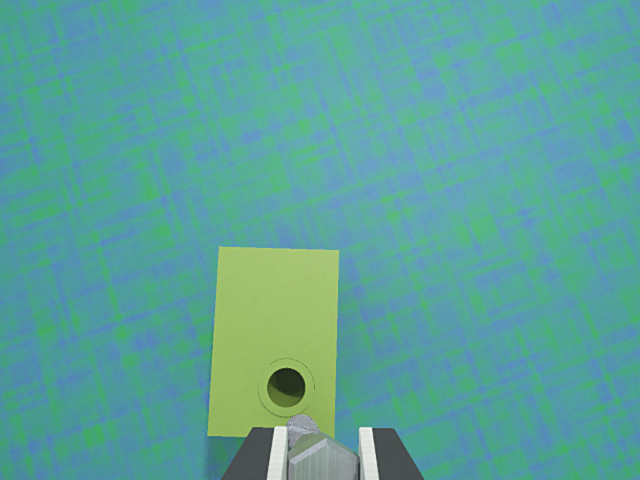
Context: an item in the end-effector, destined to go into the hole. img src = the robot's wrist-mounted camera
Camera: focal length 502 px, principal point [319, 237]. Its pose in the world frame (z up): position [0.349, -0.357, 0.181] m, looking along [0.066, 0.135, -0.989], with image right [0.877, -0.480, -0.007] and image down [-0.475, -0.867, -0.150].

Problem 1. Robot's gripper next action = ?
Swing the item's rear end 9° to the left, pivoting on its tip. Shift the item 3.5 mm to the left and 10.0 mm toward the top of the picture. Then guide it straight in.
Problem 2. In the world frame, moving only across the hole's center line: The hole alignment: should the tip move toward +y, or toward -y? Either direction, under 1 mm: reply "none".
+y
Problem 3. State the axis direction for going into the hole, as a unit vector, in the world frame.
[0.00, 0.00, -1.00]
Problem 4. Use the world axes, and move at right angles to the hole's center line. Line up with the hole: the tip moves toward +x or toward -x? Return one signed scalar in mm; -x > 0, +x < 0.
-1.7
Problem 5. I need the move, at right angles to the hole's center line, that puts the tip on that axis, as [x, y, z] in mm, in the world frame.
[1.7, 10.4, 0.0]
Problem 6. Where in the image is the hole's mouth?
[286, 387]
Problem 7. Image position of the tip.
[300, 430]
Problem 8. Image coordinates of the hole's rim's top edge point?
[286, 367]
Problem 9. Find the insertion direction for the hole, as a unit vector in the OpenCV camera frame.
[0.01, 0.15, 0.99]
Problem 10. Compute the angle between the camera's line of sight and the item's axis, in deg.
14
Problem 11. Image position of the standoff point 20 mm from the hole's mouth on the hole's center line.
[279, 401]
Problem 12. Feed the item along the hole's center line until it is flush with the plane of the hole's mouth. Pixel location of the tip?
[300, 430]
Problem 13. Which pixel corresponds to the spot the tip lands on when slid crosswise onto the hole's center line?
[286, 387]
